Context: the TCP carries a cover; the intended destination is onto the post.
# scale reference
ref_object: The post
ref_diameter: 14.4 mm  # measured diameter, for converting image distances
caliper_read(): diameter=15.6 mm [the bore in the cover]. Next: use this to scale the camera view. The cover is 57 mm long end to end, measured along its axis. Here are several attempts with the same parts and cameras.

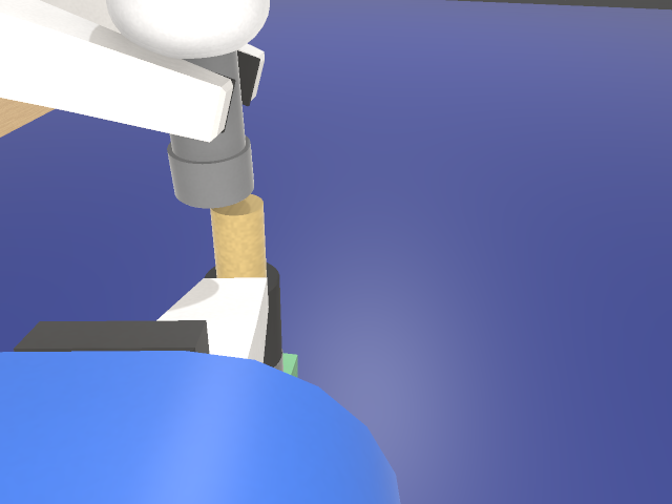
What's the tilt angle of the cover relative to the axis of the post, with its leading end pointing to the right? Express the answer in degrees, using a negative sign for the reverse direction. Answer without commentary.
+2
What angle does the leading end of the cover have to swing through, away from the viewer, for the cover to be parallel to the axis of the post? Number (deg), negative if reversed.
-5
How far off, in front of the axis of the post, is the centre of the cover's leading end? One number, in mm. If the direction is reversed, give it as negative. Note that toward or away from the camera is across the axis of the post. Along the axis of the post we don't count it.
-2

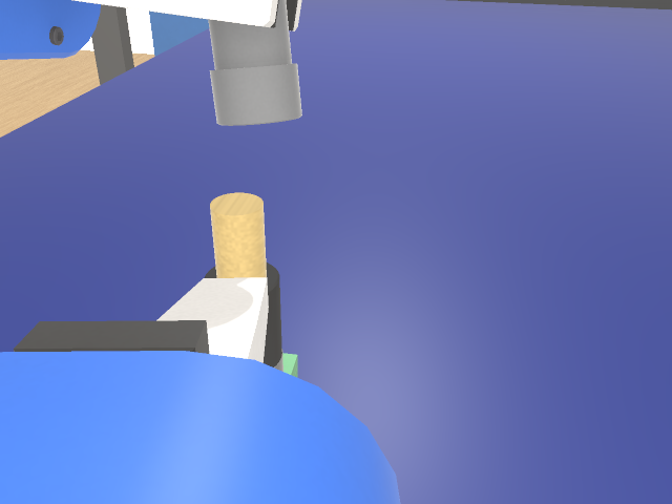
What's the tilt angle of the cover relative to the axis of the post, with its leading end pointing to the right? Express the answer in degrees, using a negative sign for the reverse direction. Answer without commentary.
+4
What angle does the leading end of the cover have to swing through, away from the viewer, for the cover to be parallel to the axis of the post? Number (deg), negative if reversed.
+13
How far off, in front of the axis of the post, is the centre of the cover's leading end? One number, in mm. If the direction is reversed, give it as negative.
+3

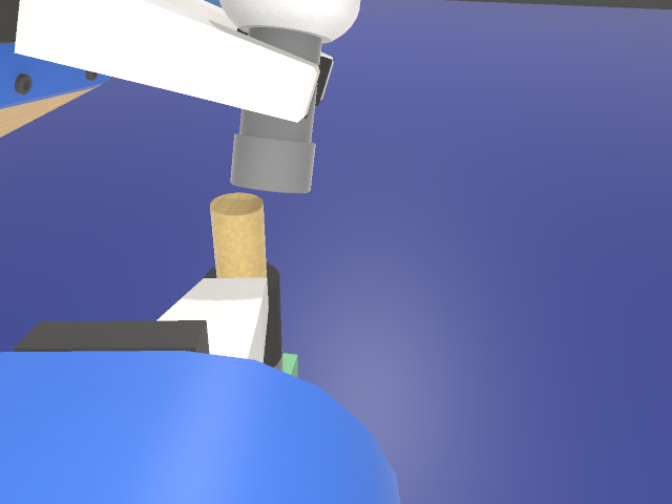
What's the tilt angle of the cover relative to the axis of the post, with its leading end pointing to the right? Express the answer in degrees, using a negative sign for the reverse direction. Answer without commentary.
-8
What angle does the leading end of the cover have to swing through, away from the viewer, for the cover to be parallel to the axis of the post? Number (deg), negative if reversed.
+18
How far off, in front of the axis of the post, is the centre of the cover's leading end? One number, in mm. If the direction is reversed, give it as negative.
+3

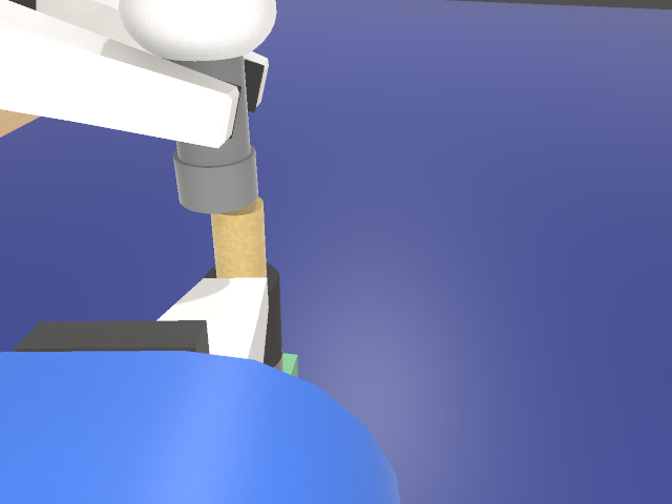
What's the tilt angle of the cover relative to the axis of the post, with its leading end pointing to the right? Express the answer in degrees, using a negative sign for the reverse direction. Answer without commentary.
+1
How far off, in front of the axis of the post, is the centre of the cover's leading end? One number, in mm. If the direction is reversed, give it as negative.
-2

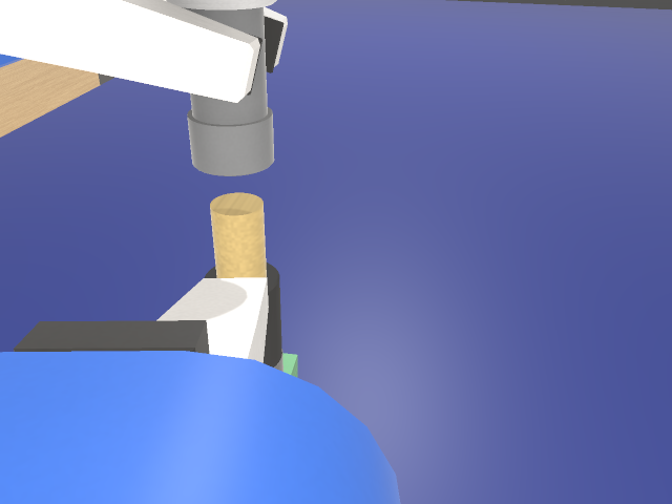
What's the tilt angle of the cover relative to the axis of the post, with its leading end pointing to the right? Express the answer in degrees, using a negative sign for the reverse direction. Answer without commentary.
0
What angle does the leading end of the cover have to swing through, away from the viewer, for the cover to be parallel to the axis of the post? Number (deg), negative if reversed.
0
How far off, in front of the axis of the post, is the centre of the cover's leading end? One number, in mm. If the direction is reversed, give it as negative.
0

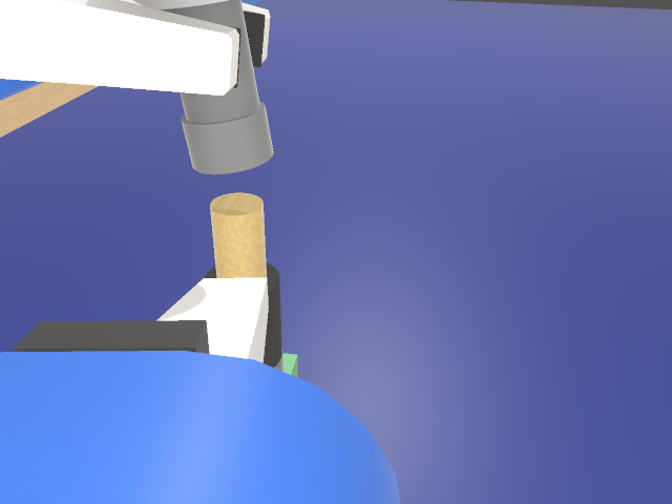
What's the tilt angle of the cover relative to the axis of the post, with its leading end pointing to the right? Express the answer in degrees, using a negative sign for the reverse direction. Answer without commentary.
+7
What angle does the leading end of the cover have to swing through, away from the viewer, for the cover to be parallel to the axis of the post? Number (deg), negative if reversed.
+3
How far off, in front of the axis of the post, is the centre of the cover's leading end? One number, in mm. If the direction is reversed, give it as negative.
0
